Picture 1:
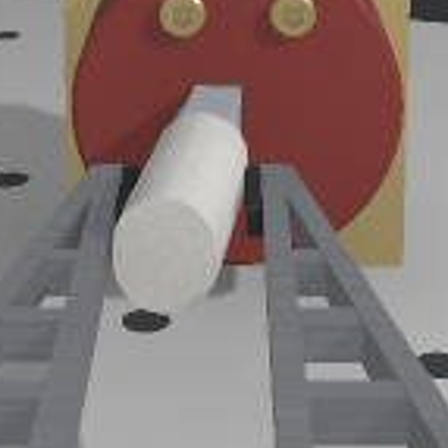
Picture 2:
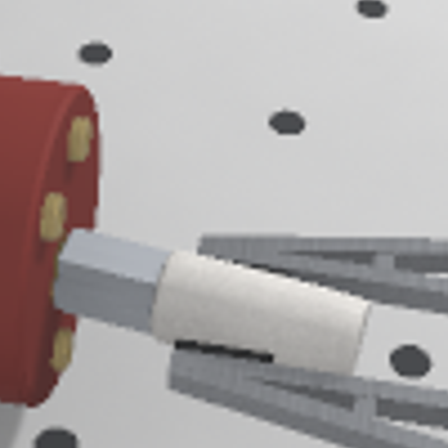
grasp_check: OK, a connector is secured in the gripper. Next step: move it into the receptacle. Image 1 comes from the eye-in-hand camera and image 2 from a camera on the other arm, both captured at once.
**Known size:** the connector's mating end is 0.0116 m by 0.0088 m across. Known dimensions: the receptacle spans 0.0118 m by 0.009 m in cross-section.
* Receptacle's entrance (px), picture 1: [219, 122]
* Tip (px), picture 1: [218, 124]
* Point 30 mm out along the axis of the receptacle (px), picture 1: [218, 206]
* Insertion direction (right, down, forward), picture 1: [0.00, -0.19, 0.98]
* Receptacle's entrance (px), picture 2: [61, 268]
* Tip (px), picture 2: [67, 269]
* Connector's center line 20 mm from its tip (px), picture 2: [196, 303]
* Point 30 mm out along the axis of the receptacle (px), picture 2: [263, 299]
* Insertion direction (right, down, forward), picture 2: [-0.98, -0.16, 0.07]
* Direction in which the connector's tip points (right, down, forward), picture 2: [-0.95, -0.27, 0.15]
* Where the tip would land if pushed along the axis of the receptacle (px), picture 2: [61, 268]
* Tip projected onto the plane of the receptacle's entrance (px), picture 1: [218, 122]

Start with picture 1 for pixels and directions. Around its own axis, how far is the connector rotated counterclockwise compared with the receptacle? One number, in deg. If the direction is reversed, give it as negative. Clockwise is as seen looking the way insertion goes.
0

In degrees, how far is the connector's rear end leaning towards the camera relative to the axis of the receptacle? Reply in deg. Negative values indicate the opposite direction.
0

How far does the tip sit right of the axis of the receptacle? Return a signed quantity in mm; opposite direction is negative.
-0.1

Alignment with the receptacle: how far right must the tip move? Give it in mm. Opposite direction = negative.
0.1

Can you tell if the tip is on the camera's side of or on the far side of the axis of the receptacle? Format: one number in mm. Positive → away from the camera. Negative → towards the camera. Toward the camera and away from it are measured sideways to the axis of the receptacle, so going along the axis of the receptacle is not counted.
0.0

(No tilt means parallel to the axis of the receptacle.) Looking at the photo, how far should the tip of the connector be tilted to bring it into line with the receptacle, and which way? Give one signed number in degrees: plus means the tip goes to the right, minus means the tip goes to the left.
-8°

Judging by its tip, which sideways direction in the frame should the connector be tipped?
Left

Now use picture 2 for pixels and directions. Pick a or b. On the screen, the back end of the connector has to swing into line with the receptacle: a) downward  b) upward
b
